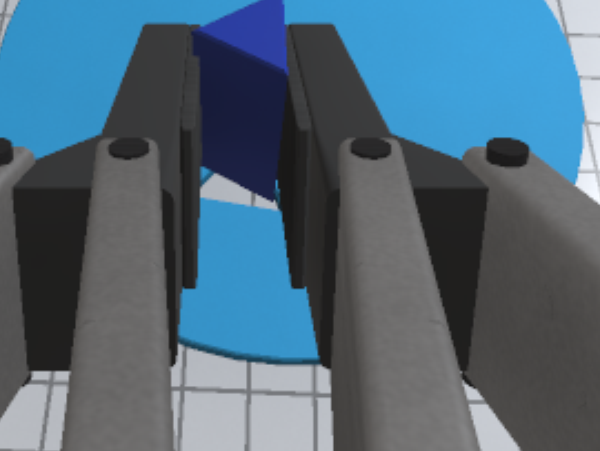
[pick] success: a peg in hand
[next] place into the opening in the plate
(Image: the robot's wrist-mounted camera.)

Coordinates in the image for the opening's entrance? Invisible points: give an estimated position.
(239, 177)
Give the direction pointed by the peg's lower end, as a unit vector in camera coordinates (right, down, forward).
[0.00, 0.58, 0.81]
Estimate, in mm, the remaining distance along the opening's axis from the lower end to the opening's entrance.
11.3 mm
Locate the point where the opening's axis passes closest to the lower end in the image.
(240, 147)
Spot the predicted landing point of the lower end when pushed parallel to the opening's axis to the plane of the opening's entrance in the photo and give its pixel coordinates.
(245, 193)
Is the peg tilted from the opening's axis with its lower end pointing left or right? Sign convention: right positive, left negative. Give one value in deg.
0
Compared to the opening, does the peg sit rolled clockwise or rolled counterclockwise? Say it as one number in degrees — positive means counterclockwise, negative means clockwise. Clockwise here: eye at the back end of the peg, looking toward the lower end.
-20
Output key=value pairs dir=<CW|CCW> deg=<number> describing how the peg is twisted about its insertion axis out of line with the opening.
dir=CW deg=20
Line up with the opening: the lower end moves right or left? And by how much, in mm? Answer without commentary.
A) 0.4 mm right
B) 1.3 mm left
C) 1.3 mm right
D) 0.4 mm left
B
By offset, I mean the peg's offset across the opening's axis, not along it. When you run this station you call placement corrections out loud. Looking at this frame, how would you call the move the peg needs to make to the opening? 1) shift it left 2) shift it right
1
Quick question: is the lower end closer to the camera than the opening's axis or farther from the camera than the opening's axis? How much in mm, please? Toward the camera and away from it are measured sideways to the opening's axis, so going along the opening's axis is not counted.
3.4 mm closer
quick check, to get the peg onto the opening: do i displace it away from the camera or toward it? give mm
away from the camera, 3.4 mm
